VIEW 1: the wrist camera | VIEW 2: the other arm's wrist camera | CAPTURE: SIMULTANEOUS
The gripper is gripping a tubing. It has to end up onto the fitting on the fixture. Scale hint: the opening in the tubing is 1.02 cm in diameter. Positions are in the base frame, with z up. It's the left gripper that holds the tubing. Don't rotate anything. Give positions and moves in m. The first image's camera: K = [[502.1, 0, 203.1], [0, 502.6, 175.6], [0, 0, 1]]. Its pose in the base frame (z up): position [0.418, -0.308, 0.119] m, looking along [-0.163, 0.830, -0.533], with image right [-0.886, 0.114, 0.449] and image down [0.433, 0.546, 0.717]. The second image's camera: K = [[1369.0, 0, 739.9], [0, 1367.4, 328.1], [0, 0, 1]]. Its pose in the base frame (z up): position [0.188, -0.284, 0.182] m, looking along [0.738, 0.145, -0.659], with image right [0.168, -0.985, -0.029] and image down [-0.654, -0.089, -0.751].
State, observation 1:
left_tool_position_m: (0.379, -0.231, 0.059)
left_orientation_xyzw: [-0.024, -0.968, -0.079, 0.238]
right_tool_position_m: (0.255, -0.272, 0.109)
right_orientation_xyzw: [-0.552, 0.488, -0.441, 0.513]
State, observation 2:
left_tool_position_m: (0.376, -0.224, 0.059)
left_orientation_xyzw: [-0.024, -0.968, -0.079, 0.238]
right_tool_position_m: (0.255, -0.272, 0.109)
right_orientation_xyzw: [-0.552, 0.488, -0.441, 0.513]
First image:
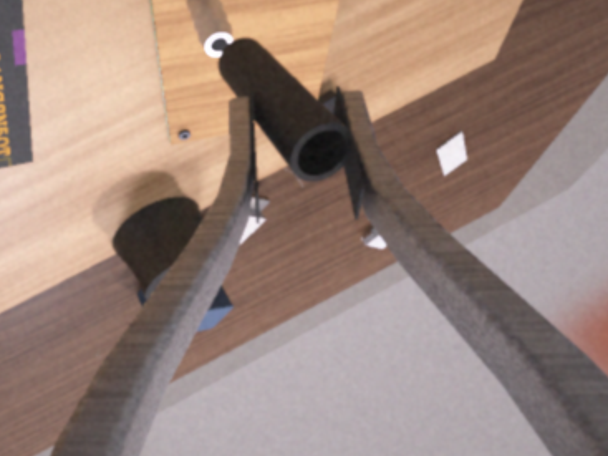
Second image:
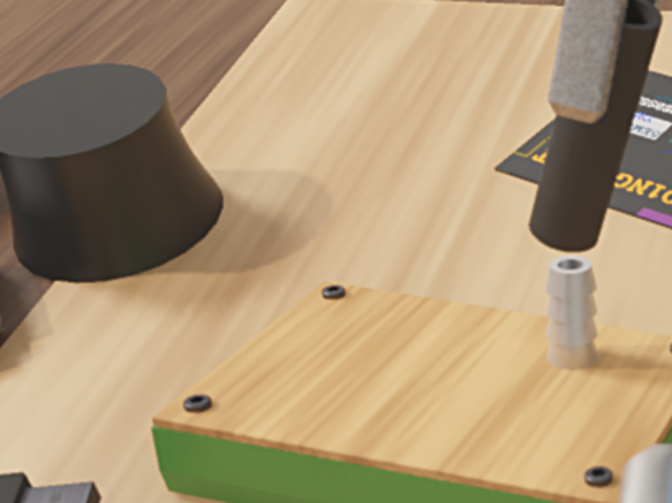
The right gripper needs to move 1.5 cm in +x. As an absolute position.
(0.270, -0.272, 0.109)
